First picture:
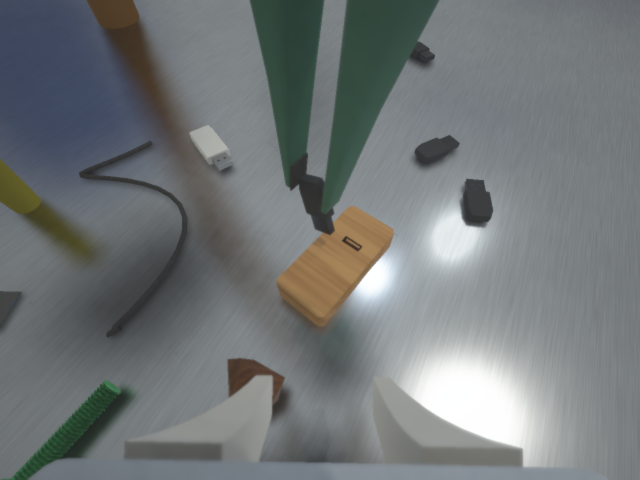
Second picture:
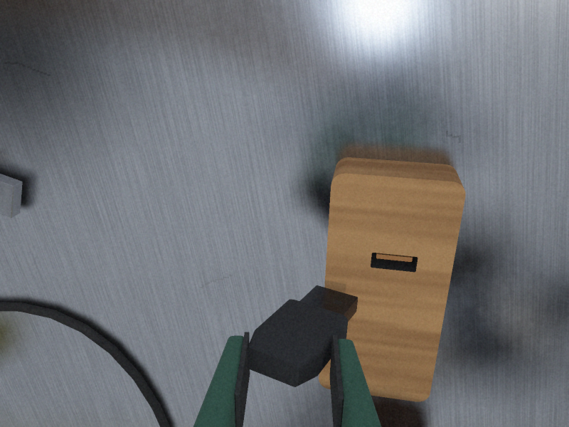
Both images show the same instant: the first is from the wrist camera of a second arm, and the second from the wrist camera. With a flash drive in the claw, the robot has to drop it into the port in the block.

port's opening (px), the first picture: (351, 243)
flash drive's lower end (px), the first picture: (324, 230)
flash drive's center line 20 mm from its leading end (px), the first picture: (316, 201)
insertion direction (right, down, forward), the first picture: [0.02, 0.56, 0.83]
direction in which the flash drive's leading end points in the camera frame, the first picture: [0.22, 0.74, 0.64]
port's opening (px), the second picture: (393, 262)
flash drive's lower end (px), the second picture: (336, 298)
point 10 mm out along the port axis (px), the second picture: (394, 281)
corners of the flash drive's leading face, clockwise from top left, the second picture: (316, 284), (358, 296), (356, 311), (315, 299)
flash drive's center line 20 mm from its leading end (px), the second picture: (302, 334)
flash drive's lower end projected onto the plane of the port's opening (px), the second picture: (338, 280)
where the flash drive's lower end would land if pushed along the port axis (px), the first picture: (324, 239)

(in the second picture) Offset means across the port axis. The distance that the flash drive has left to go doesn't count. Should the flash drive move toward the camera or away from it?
toward

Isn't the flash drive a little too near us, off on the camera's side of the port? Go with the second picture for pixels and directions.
No

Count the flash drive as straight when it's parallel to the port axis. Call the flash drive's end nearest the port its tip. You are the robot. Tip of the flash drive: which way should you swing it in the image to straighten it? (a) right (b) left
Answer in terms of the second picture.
b

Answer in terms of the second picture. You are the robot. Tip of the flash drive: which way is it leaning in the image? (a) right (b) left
a

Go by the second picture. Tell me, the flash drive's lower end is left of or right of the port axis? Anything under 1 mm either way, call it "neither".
left

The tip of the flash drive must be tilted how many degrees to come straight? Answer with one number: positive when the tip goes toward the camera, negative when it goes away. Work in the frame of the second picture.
+5°

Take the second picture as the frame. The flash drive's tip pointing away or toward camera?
away

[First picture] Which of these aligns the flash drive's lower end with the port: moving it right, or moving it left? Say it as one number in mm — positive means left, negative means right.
-16.1

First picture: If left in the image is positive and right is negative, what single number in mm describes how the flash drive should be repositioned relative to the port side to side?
-16.1 mm

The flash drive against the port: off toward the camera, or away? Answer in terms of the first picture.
away

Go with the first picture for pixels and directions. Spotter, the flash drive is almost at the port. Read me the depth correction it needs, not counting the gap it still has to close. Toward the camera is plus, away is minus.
+2.1 mm
